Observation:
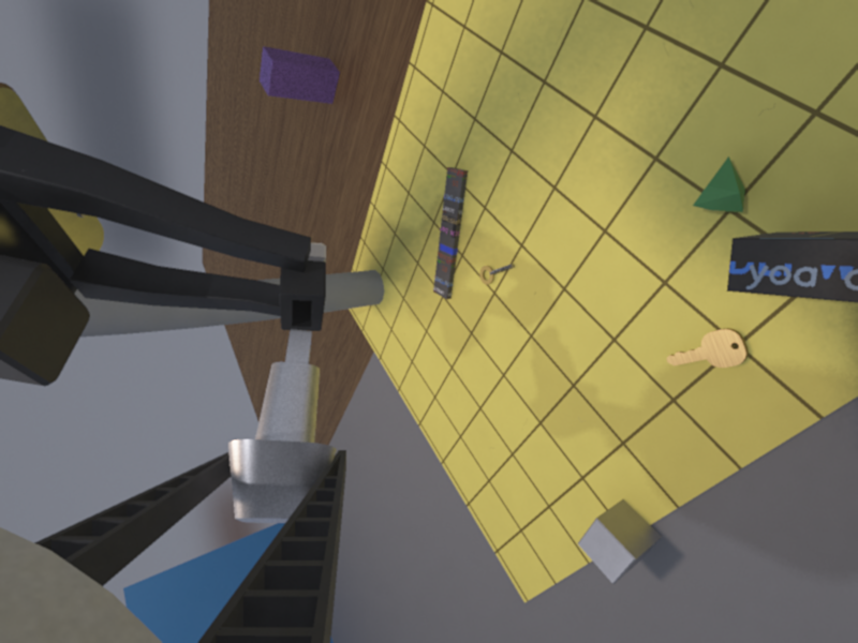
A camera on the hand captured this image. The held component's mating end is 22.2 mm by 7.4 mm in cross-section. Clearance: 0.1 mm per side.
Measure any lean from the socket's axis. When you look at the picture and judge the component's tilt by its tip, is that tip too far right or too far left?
The tip is too far right.
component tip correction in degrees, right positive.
-6
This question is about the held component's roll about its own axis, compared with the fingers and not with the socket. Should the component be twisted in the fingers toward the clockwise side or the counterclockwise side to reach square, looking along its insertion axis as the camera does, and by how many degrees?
the counterclockwise side, 15 degrees
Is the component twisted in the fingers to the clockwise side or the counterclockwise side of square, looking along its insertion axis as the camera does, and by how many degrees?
the clockwise side, 15 degrees
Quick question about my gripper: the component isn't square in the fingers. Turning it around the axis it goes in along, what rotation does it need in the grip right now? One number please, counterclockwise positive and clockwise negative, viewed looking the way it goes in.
15°
